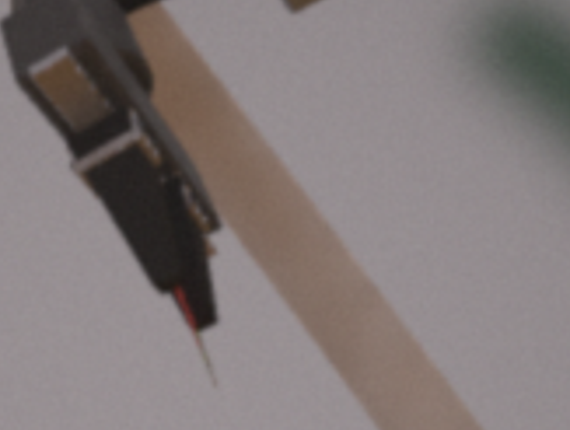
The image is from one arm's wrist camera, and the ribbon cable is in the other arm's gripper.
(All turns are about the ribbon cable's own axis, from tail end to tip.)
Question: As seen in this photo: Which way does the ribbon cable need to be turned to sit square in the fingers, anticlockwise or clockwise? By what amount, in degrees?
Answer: 14° anticlockwise
